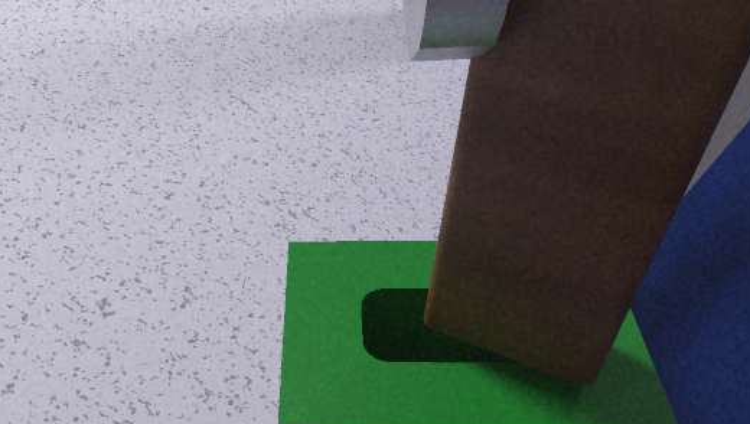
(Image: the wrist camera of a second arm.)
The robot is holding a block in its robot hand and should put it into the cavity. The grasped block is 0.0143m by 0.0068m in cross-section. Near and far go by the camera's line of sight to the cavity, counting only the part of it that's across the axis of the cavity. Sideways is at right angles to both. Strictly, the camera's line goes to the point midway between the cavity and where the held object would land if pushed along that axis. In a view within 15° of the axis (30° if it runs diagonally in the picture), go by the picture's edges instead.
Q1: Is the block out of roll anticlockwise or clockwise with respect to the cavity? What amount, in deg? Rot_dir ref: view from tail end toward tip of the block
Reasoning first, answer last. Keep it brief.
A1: Across its tip, its midline runs from (443, 311) to (588, 364)
Matched to the cavity, that would run from (438, 335) to (588, 338)
So it's rolled about 28° clockwise
Answer: Clockwise, 28°

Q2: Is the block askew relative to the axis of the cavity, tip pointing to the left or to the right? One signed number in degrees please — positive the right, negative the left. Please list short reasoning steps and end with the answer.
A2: Tip at (512, 336)
20 mm back along its center line: (582, 118)
If it were straight, that would be at (576, 118)
The difference has a component of 6.5 px to the right
At about 16.72 px/mm, that's 6.5 / 16.72 = 0.4 mm
Its tail end leans asin(0.4 / 20) = 1° that way, so its tip points to the left
Answer: -1

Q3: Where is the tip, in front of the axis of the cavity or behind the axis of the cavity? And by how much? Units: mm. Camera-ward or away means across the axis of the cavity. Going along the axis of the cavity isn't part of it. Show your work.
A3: Tip at (512, 336), cavity at (457, 323)
Gap along the axis ≈ 0.2 mm
Pushed straight in, it lands at (512, 338)
Its miss has a component of 2.9 px toward the viewer
Scale that way ≈ 8.26 px/mm
Offset = 2.9 / 8.26 = 0.4 mm
Answer: In front, 0.4 mm

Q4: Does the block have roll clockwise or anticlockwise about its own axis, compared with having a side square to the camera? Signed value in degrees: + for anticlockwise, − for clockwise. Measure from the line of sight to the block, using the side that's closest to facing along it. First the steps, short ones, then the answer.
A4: Across its tip, its midline runs from (443, 311) to (588, 364)
Square to the camera, that would run from (440, 316) to (589, 358)
So it's rolled about 6° clockwise
Answer: -6

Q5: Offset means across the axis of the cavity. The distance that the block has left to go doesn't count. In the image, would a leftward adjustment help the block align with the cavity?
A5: Yes
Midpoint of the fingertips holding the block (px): (616, 46)
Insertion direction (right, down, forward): [0.04, 0.67, 0.74]
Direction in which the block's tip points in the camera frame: [0.02, 0.67, 0.74]
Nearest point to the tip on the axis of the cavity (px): (458, 321)
